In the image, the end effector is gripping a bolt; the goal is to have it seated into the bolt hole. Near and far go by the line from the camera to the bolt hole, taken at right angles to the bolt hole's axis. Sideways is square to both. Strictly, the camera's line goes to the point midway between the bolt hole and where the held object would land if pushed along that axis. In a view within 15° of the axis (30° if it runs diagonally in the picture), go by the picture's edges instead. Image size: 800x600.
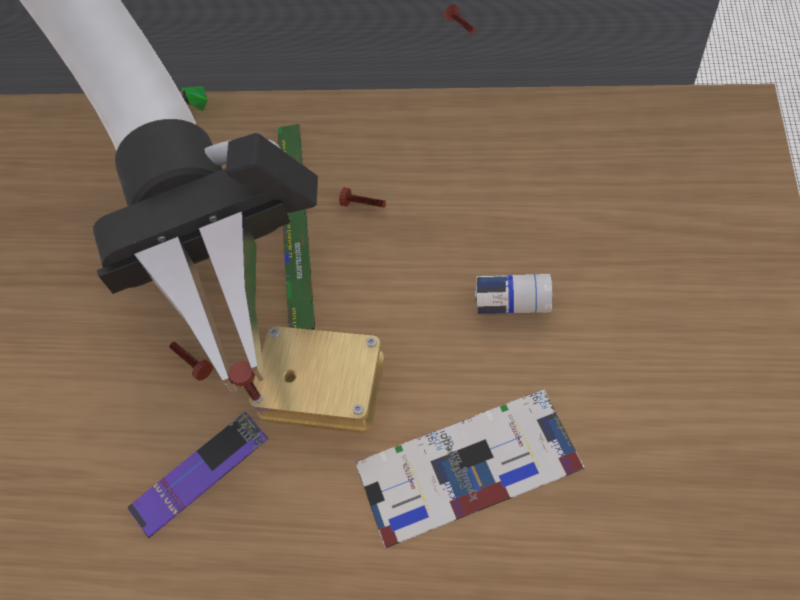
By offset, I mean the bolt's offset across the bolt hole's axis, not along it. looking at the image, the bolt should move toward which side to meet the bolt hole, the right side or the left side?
the right side

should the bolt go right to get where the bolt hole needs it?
yes

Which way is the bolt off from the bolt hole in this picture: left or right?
left

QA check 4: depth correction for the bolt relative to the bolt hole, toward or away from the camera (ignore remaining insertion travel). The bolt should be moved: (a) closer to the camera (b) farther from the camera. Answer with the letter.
b

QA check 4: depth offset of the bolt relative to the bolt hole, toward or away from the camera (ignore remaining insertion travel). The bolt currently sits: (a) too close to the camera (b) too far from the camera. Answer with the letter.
a
